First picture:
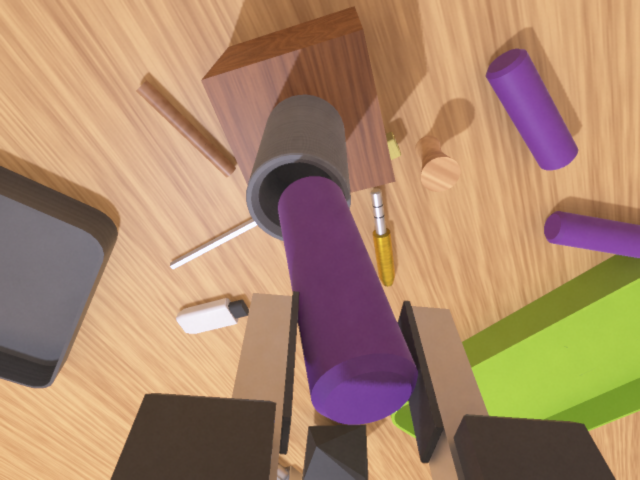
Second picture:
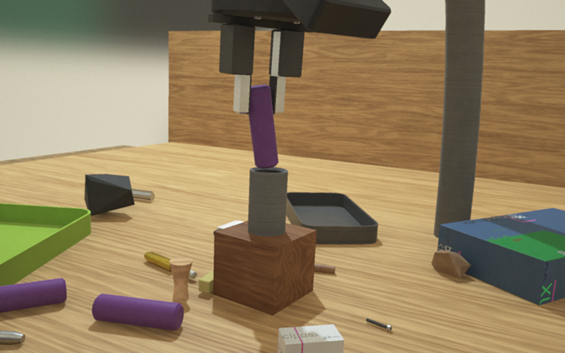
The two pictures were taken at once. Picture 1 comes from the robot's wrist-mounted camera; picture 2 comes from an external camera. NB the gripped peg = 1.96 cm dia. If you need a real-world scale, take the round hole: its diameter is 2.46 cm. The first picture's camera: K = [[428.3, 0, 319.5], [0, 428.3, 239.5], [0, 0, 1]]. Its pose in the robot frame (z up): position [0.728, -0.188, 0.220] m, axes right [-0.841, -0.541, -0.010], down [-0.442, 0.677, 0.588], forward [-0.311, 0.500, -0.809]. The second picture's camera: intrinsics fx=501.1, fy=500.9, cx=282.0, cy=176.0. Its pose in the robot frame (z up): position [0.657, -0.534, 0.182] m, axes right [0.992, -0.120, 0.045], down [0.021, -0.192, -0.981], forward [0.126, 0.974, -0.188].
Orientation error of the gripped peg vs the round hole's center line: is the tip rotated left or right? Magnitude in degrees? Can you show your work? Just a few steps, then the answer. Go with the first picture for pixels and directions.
Tip at (310, 202)
50 mm back along its center line: (349, 333)
If it were straight, that would be at (303, 333)
The difference has a component of 45.4 px right
At about 5.0 px/mm, that's 45.4 / 5.0 = 9.1 mm
Its tail end leans asin(9.1 / 50) = 10° that way, so its tip points left
Answer: Left, 10°

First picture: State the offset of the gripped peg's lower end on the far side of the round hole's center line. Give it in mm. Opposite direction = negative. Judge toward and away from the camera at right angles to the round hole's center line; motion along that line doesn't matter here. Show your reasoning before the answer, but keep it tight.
The first picture: tip at (310, 202), round hole at (298, 202)
The second picture: tip at (267, 165), round hole at (268, 169)
Let g be the gap along the axis, d the offset away from the first picture's camera, and s the offset to the right in the first picture
s ≈ 3.7 mm
In the first picture it looks -0.2 mm out along the axis: 0.52 g + 0.86 d - 0.02 s = -0.2
In the second picture it looks 3.2 mm out along the axis: 0.98 g + 0.15 d - 0.1 s = 3.2
Solving: g = 4.0 mm, d = -2.6 mm
Answer: -2.6

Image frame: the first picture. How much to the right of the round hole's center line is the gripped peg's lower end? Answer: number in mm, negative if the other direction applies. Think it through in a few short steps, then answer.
Tip at (310, 202), round hole at (298, 202)
Gap along the axis ≈ 4.0 mm
Pushed straight in, it lands at (311, 195)
Its miss has a component of 12.3 px right
Scale that way ≈ 3.32 px/mm
Offset = 12.3 / 3.32 = 3.7 mm
Answer: 3.7
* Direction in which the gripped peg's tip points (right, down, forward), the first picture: [-0.17, -0.59, 0.79]
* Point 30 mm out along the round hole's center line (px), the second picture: (270, 133)
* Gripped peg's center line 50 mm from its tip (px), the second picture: (259, 105)
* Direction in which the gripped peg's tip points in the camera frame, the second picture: [0.11, 0.95, 0.29]
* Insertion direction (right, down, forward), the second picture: [-0.04, 0.98, 0.19]
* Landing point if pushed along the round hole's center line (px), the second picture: (266, 170)

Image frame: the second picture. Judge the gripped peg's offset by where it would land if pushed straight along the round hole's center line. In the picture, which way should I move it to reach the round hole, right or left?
right
